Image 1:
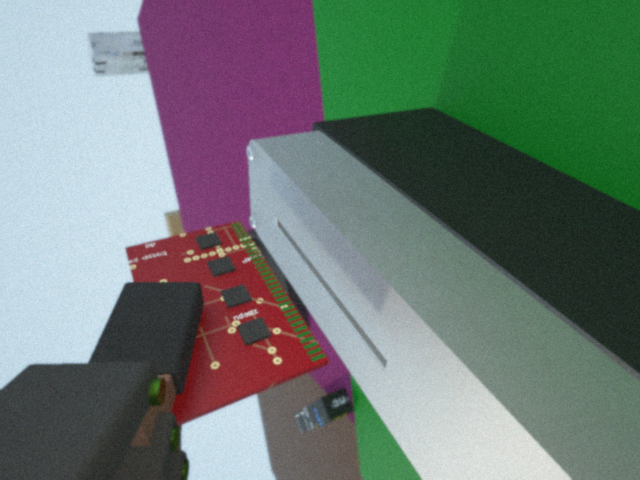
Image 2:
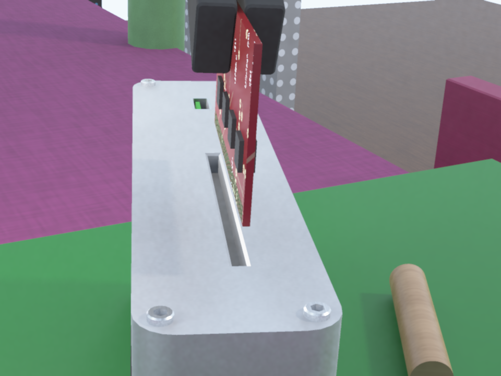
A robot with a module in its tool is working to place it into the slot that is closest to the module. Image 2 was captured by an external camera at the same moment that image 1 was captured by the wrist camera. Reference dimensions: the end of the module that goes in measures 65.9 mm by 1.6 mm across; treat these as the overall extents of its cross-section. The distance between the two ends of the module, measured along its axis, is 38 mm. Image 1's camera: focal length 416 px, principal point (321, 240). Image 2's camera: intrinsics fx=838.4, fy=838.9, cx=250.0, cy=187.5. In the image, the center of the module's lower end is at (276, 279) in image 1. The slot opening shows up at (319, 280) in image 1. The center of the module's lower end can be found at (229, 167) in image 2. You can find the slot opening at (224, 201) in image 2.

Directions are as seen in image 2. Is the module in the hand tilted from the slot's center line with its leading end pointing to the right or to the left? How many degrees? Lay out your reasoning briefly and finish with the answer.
Leading end at (229, 167)
30 mm back along its center line: (236, 43)
If it were straight, that would be at (234, 43)
The difference has a component of 2.3 px to the right
At about 4.43 px/mm, that's 2.3 / 4.43 = 0.5 mm
Its tail end leans asin(0.5 / 30) = 1° that way, so its leading end points to the left
Answer: 1 degree left

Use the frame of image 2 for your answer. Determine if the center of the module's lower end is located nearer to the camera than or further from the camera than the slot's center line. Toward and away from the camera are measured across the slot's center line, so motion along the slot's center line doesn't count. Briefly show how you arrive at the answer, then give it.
Image 2: leading end at (229, 167), slot at (224, 201)
Image 1: leading end at (276, 279), slot at (319, 280)
Let g be the gap along the axis, d the offset away from image 2's camera, and s the offset to the right in image 2
s ≈ 0.9 mm
In image 2 it looks 8.1 mm out along the axis: 0.92 g + 0.4 d = 8.1
In image 1 it looks -4.1 mm across the axis (down is positive): 0.8 d + 0.61 s = -4.1
Solving: g = 11.3 mm, d = -5.8 mm
Answer: nearer

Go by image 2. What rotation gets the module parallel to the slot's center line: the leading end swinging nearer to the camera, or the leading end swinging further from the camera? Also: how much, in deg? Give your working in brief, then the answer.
If it were straight, the module would be seen about 69° from end-on
It's seen about 69° from end-on
Its tail end leans 69 - 69 = 0°
Answer: 0 degrees

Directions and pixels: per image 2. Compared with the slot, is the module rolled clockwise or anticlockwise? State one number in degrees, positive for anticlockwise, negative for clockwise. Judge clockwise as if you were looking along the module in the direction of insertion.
0
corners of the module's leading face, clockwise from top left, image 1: (241, 222), (327, 356), (326, 360), (241, 225)
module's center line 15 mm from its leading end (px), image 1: (227, 294)
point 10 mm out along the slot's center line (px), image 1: (289, 289)
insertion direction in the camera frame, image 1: [0.88, -0.23, 0.41]
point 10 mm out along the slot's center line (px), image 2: (225, 163)
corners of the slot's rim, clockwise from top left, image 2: (207, 153), (218, 153), (247, 264), (232, 264)
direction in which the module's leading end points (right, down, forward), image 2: [-0.06, 0.92, 0.39]
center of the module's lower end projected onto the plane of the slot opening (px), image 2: (227, 210)
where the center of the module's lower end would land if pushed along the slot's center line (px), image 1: (310, 269)

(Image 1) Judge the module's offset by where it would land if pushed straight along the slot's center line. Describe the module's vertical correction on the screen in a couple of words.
Move it down

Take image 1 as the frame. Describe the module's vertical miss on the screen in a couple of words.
Too far up
